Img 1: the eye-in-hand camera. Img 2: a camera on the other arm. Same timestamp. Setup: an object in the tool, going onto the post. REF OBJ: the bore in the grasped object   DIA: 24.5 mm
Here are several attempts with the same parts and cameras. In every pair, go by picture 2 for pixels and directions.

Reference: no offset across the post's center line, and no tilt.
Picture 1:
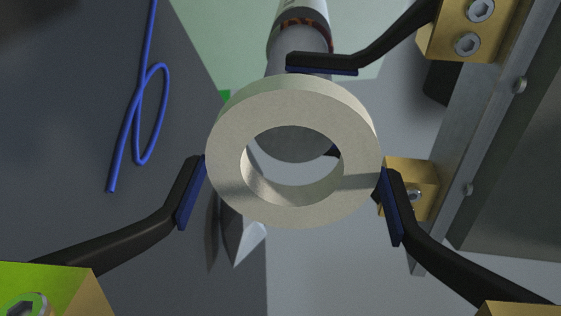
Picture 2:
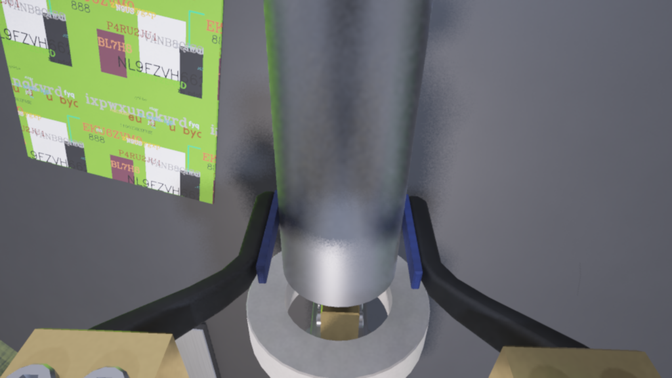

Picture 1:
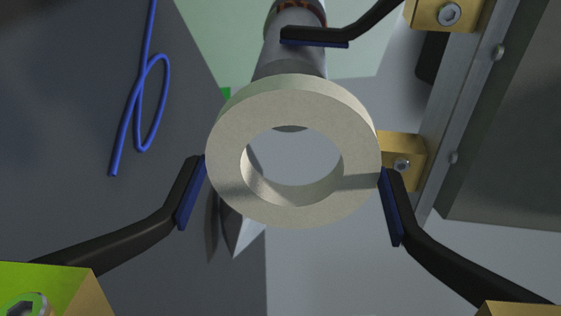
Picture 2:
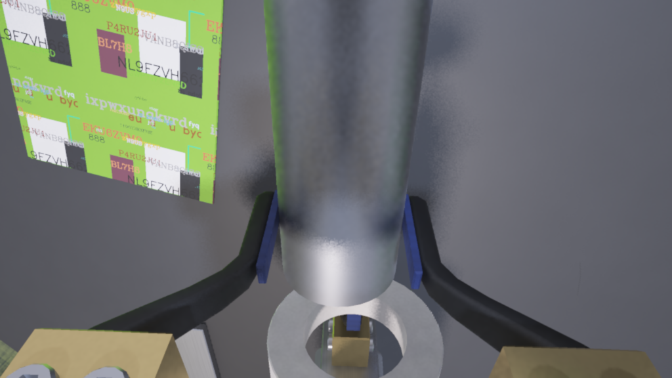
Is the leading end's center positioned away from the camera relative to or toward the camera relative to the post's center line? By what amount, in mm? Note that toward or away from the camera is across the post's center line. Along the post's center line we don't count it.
toward, 2.3 mm

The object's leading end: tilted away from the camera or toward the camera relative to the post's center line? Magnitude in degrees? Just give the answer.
0°
